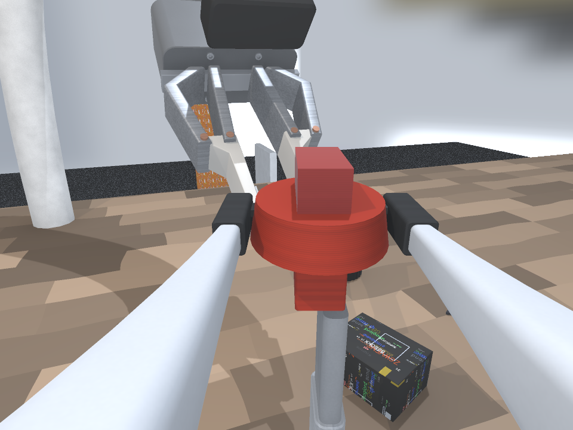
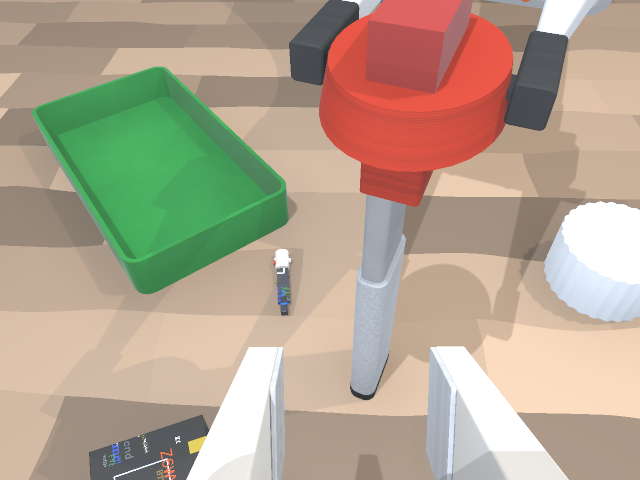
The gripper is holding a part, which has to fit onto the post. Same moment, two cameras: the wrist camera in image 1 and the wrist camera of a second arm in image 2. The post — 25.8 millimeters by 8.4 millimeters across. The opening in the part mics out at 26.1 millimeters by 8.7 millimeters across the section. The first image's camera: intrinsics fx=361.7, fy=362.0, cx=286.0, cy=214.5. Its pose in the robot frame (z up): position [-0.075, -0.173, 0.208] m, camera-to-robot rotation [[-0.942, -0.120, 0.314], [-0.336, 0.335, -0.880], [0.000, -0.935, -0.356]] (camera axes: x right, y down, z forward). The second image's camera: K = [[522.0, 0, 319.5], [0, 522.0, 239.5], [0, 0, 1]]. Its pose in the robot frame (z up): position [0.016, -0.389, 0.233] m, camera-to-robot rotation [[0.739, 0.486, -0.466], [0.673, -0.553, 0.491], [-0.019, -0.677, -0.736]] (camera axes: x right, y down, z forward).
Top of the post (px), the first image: (332, 296)
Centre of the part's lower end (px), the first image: (316, 283)
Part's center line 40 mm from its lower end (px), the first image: (319, 179)
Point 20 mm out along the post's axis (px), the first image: (334, 246)
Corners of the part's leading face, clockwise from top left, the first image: (293, 262), (333, 262), (345, 311), (294, 311)
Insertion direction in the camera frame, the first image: [0.00, 0.93, 0.36]
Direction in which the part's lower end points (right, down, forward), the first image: [0.00, 0.93, 0.36]
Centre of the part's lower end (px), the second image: (405, 162)
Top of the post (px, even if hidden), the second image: (392, 152)
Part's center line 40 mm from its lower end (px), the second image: (423, 27)
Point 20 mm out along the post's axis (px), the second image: (399, 93)
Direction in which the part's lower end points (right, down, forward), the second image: [0.02, 0.68, 0.74]
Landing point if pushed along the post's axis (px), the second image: (405, 167)
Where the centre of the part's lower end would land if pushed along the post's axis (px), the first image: (316, 288)

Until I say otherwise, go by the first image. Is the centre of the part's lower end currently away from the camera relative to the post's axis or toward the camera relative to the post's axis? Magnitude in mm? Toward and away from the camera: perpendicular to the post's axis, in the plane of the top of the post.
Away, 4.8 mm

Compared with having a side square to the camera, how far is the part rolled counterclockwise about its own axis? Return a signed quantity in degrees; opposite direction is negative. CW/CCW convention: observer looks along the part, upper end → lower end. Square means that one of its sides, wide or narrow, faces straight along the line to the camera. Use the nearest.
+5.4

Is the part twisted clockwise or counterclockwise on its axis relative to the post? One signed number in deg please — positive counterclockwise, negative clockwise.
0.0
